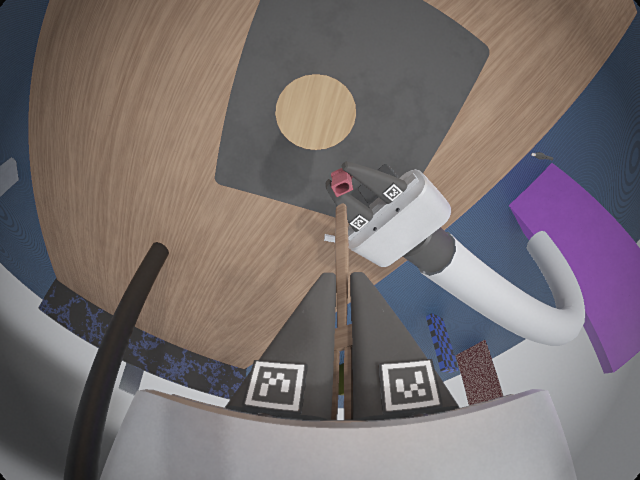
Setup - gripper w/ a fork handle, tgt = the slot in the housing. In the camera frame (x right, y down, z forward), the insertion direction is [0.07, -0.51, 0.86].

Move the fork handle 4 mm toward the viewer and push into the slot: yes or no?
Yes. It's already straight, so go ahead.

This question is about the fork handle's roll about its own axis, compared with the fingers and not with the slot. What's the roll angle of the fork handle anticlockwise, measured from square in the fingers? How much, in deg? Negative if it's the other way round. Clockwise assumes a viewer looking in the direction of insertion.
26
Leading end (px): [340, 205]
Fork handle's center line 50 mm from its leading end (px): [341, 237]
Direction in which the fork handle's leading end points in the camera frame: [0.07, -0.51, 0.86]

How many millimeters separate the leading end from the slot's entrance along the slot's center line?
Hard to tell from this far: about 17 to 40 mm. A closer look would settle it.
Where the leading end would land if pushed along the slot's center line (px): [340, 192]
